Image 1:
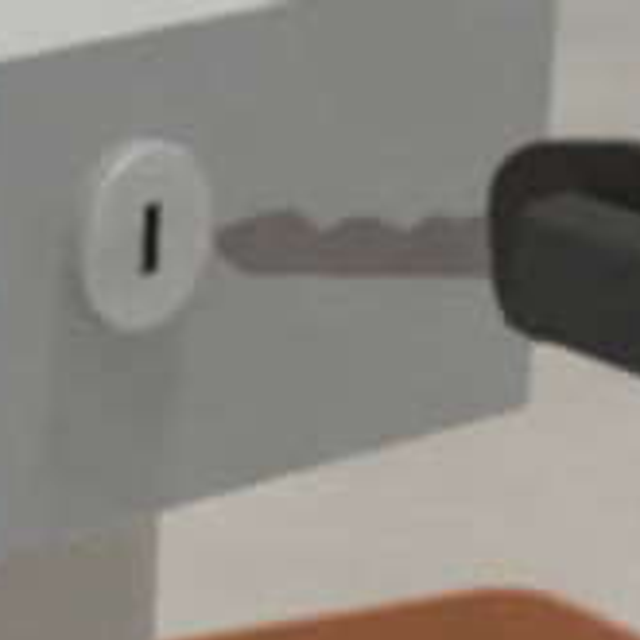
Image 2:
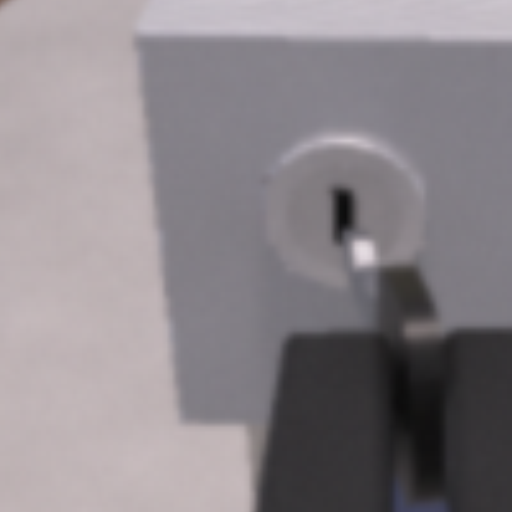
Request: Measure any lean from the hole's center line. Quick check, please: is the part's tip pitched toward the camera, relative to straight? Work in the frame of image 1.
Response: Yes

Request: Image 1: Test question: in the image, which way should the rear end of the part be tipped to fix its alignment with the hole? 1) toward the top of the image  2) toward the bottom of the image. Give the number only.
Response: 2

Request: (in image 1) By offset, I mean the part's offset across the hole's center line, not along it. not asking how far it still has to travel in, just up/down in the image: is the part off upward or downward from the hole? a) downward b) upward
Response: b

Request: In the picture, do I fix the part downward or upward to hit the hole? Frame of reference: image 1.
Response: Fix it downward in the picture.

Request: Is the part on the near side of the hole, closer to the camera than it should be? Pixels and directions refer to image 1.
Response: No

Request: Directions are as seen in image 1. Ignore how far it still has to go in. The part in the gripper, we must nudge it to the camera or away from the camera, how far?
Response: To the camera, 1.0 mm.
